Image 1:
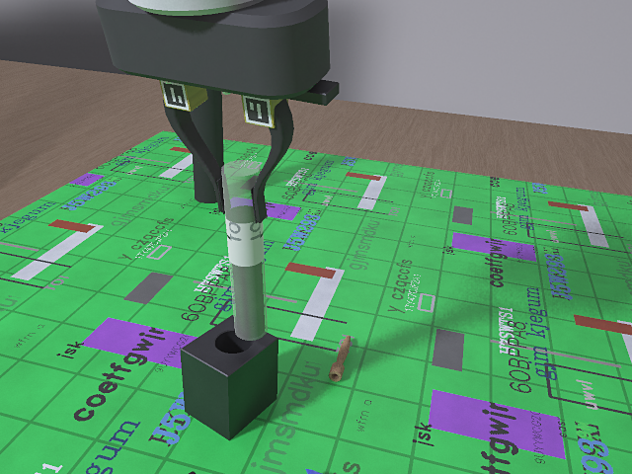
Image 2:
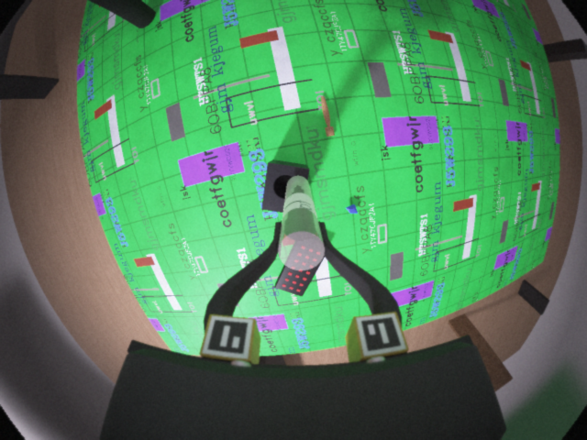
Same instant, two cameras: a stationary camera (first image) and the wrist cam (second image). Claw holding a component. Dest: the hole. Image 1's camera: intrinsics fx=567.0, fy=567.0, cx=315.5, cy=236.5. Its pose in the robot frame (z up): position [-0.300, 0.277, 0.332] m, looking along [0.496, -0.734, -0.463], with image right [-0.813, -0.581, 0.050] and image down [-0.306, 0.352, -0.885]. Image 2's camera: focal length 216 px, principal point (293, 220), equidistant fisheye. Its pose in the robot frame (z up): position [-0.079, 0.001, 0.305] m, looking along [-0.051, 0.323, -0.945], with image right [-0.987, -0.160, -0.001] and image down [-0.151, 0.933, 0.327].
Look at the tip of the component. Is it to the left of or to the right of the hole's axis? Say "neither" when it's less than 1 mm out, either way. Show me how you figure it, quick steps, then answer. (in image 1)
Leading end at (251, 330), hole at (233, 341)
Gap along the axis ≈ 11.8 mm
Pushed straight in, it lands at (251, 344)
Its miss has a component of 17.6 px to the right
Scale that way ≈ 1.44 px/mm
Offset = 17.6 / 1.44 = 12.2 mm
Answer: right
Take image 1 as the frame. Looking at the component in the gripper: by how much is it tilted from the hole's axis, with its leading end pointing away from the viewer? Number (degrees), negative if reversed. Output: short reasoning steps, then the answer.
If it were straight, the component would be seen about 53° from end-on
It's seen about 49° from end-on
Its rear end leans 53 - 49 = 4° toward the viewer, so its leading end points away from the viewer
Answer: 4
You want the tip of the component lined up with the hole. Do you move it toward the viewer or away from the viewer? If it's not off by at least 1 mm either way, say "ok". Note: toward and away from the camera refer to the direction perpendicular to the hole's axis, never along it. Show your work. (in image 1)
Leading end at (251, 330), hole at (233, 341)
Gap along the axis ≈ 11.8 mm
Pushed straight in, it lands at (251, 344)
Its miss has a component of 4.0 px toward the viewer
Scale that way ≈ 0.9 px/mm
Offset = 4.0 / 0.9 = 4.4 mm
Answer: away
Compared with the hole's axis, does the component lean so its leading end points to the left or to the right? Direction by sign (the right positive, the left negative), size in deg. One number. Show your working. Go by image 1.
Leading end at (251, 330)
50 mm back along its center line: (247, 271)
If it were straight, that would be at (251, 268)
The difference has a component of 3.7 px to the left
At about 1.55 px/mm, that's 3.7 / 1.55 = 2.4 mm
Its rear end leans asin(2.4 / 50) = 3° that way, so its leading end points to the right
Answer: 3
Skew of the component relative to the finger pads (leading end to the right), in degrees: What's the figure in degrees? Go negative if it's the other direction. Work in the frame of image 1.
0
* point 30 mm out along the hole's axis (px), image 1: (232, 305)
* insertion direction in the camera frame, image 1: [-0.05, 0.88, 0.46]
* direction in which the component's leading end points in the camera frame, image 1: [-0.01, 0.85, 0.52]
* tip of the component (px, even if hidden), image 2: (298, 186)
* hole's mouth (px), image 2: (285, 187)
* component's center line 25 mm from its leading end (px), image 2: (298, 193)
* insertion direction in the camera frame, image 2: [0.00, -0.33, 0.95]
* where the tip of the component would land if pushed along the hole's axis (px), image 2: (297, 184)
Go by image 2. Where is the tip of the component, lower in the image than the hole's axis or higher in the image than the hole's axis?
higher
